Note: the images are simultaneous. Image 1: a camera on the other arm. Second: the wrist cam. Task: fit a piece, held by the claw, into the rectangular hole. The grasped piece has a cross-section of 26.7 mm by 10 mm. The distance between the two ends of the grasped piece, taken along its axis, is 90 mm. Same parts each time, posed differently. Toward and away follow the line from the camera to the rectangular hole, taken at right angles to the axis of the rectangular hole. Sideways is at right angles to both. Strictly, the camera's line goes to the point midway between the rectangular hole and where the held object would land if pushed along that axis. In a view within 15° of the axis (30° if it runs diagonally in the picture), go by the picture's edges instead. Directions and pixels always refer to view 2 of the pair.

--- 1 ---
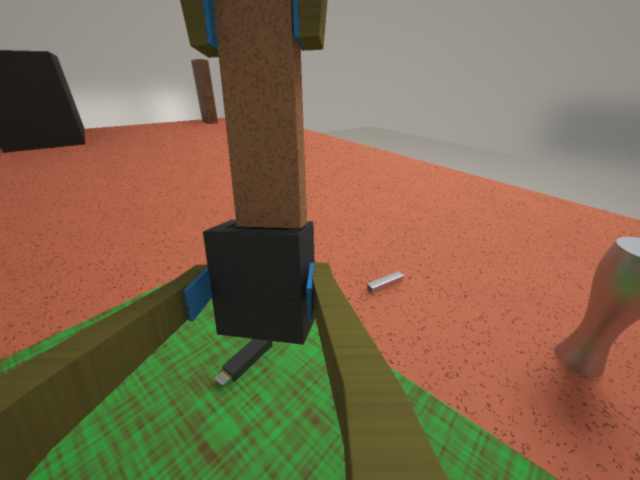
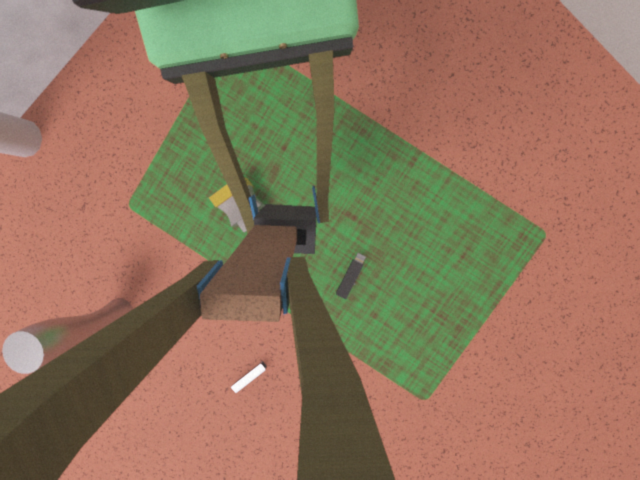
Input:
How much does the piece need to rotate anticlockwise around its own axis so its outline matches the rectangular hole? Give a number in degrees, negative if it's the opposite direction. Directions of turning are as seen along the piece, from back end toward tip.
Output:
0
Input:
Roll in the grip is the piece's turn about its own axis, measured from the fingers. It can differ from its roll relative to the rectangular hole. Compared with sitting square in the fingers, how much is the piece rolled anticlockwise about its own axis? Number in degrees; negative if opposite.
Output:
-5
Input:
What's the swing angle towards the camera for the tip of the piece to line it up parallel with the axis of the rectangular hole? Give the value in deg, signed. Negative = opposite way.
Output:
0
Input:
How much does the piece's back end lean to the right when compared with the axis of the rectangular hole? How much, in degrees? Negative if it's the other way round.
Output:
0
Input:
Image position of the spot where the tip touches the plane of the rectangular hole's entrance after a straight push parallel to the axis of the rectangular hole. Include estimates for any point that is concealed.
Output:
x=275, y=233
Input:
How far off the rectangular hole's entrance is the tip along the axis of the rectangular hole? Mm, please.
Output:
1.2 mm

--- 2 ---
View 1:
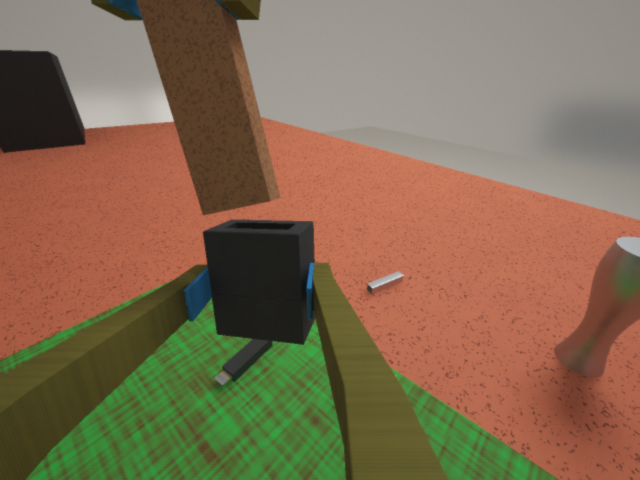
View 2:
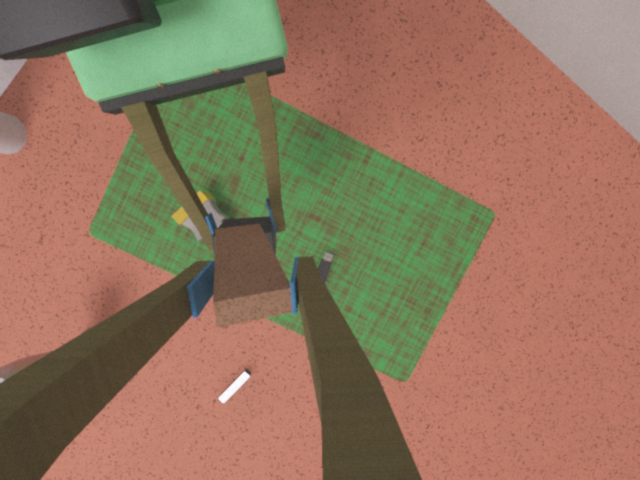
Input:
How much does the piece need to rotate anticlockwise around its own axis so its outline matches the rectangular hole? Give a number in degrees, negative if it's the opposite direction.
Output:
0
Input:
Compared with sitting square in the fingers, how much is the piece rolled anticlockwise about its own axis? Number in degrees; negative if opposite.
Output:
0
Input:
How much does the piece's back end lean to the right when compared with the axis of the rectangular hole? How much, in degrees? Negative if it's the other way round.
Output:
11
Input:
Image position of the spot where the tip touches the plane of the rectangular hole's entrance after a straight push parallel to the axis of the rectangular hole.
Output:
x=241, y=229
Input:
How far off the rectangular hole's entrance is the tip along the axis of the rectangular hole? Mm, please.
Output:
10.5 mm

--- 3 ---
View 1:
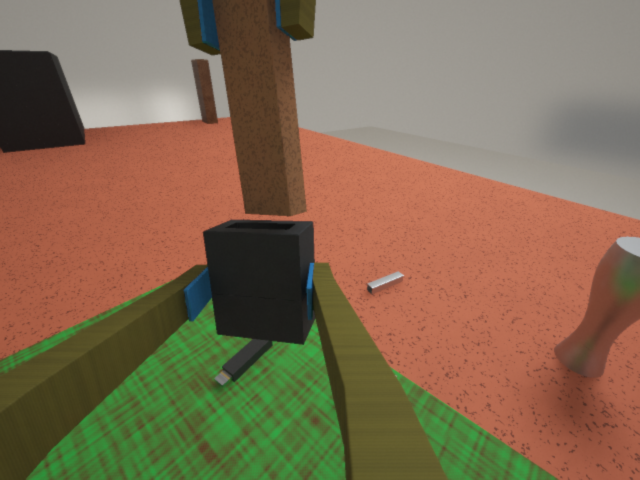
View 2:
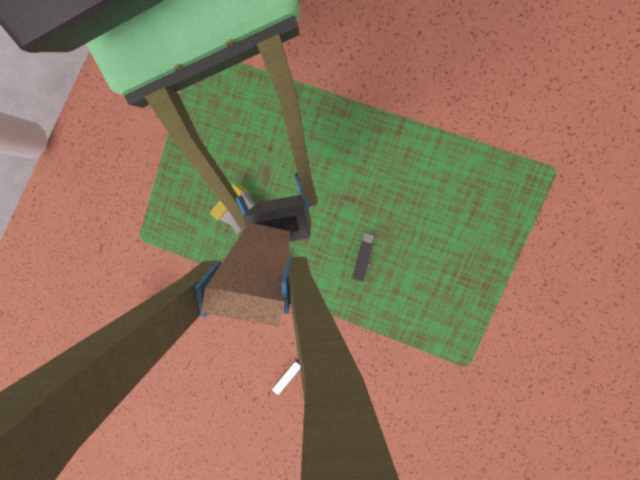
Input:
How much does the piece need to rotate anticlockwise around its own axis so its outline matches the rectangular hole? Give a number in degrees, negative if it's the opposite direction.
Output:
24
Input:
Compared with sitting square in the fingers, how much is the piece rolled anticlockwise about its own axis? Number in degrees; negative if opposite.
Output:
-16
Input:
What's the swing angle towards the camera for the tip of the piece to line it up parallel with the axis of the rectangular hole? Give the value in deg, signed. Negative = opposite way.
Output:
2
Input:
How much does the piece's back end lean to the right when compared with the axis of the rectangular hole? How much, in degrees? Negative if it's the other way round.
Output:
3
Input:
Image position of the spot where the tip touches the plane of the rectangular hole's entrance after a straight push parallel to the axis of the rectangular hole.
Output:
x=269, y=232
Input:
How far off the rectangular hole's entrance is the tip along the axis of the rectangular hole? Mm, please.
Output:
5.1 mm

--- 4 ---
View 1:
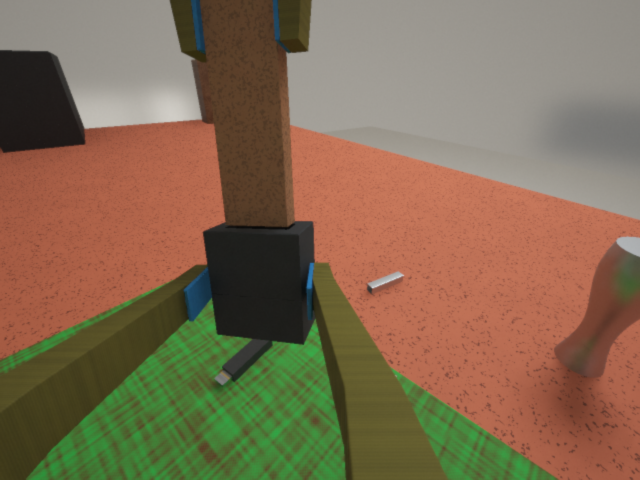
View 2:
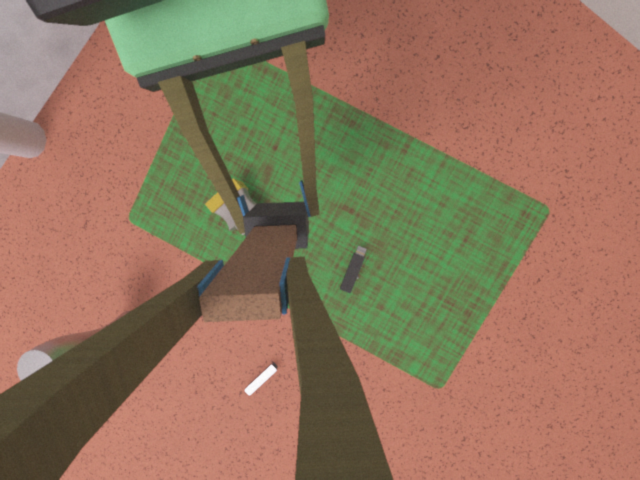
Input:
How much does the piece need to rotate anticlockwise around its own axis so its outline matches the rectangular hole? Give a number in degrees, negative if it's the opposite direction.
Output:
0
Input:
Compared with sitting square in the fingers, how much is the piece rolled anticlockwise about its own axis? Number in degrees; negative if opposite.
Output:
0
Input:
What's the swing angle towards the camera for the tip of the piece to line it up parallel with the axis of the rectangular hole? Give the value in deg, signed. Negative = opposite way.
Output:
0
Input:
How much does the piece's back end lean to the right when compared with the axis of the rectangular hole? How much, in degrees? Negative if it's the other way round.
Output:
0
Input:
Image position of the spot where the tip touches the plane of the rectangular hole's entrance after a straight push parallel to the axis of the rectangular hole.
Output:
x=275, y=233
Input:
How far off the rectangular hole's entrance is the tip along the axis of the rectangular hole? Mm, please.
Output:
1.1 mm

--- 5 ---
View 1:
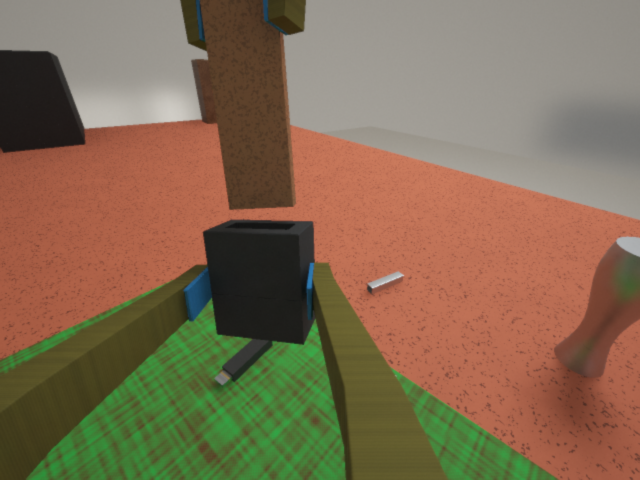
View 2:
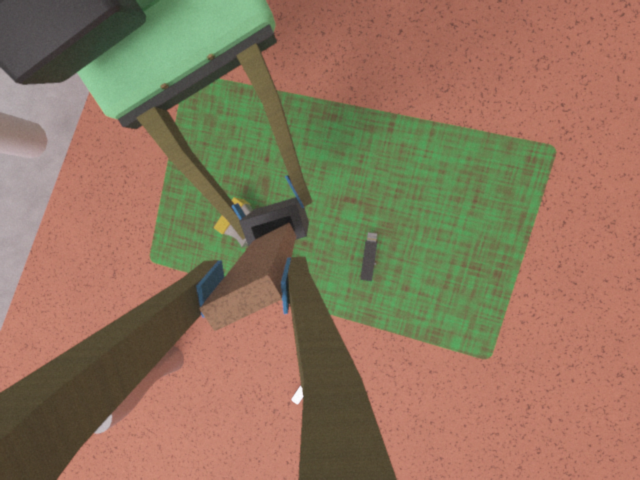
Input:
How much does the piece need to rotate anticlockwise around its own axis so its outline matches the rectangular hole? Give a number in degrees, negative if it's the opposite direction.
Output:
-10
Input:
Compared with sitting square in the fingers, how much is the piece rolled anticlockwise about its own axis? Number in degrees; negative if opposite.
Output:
24
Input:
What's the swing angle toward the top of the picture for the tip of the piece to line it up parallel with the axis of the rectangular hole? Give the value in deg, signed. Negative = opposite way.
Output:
1
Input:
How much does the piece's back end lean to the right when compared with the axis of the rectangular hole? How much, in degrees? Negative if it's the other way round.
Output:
1
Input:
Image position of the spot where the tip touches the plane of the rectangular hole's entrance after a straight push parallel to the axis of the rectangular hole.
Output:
x=276, y=236
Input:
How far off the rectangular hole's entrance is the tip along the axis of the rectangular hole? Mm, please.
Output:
7.2 mm

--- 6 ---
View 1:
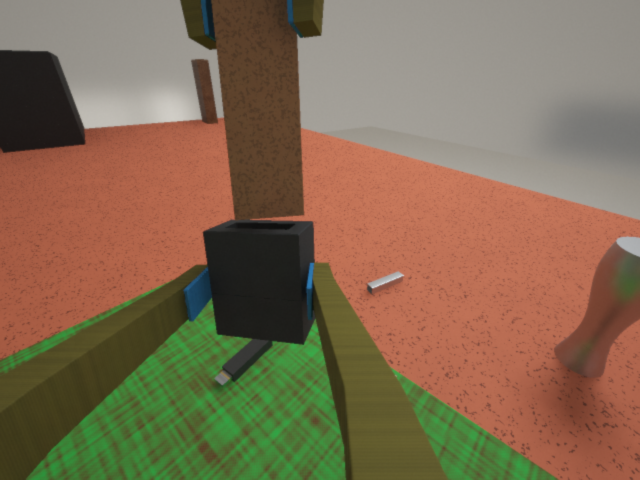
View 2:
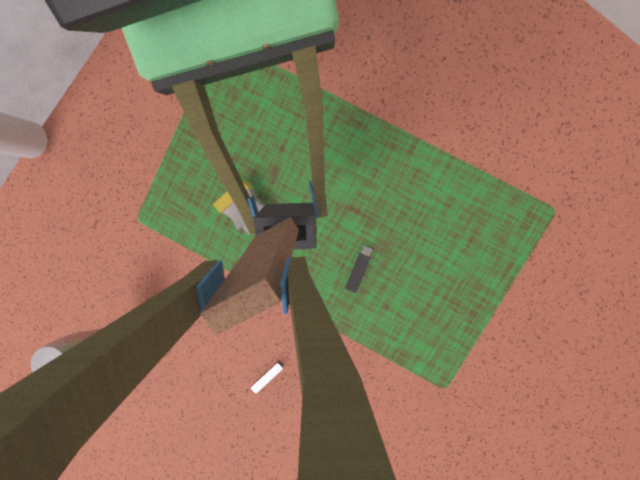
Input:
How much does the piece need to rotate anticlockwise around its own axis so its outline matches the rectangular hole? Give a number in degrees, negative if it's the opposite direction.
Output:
-27
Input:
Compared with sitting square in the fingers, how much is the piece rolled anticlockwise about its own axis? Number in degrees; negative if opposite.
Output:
27
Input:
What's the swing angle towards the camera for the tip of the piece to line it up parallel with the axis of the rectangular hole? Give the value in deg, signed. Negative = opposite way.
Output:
0
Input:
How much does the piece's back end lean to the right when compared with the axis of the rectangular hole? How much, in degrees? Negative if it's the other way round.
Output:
0
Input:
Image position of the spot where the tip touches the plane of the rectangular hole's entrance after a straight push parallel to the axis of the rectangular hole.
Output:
x=277, y=231
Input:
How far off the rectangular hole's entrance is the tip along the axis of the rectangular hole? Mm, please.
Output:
4.7 mm
